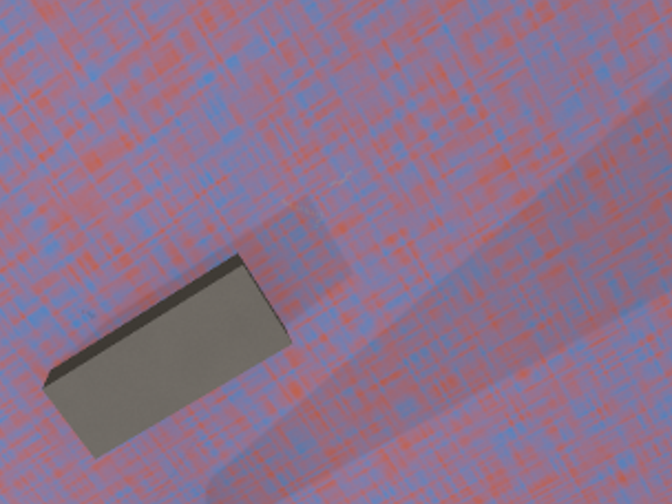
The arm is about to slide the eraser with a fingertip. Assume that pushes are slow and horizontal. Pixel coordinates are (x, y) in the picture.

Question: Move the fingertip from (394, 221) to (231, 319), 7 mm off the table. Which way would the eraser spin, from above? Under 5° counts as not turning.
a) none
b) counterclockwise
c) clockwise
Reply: a
